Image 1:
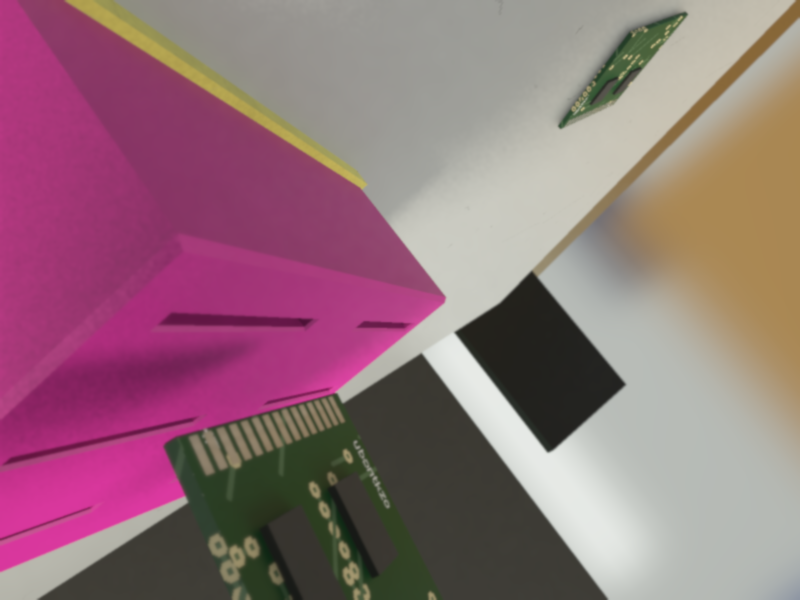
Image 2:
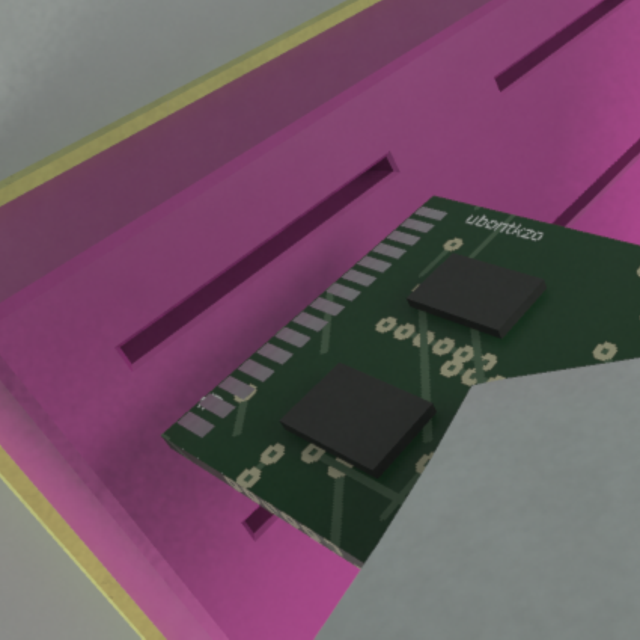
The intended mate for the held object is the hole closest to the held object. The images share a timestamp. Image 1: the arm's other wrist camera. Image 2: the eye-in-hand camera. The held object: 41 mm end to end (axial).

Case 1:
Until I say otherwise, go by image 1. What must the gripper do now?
Tilt the held object's rear end 8 degrees right and 4 degrees to the near side, pivoting on its leading end. Roll it 3 degrees clockwise, as seen from its rear end. Move the held object 4.0 mm right and 2.3 mm to the far side. Then push it straight in.
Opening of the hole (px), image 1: (252, 324)
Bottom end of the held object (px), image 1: (268, 412)
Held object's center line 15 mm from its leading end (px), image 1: (332, 542)
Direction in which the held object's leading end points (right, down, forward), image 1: [-0.47, -0.86, 0.18]
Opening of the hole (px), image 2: (277, 247)
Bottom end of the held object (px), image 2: (317, 305)
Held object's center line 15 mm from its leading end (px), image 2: (434, 350)
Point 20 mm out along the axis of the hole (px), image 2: (404, 267)
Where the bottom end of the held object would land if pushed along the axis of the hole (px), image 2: (259, 292)
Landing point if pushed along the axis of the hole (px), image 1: (218, 338)
